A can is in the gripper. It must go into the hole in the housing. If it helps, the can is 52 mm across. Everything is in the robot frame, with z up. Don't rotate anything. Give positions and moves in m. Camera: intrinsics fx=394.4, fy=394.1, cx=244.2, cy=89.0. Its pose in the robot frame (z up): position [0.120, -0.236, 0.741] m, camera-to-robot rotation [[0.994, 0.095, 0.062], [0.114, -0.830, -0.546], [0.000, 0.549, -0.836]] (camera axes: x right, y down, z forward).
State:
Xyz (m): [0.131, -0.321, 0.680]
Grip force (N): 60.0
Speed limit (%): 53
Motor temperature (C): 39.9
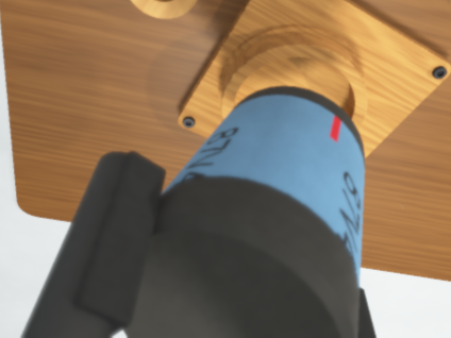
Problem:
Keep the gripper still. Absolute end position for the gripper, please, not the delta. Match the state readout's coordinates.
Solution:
[0.131, -0.321, 0.680]
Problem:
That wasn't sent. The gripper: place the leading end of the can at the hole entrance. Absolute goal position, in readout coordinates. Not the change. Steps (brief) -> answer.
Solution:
Now at [0.131, -0.321, 0.680]
Move by [0.006, -0.006, -0.034]
x: 0.131 + 0.006 = 0.137
y: -0.321 - 0.006 = -0.327
z: 0.680 - 0.034 = 0.646
Answer: [0.137, -0.327, 0.646]
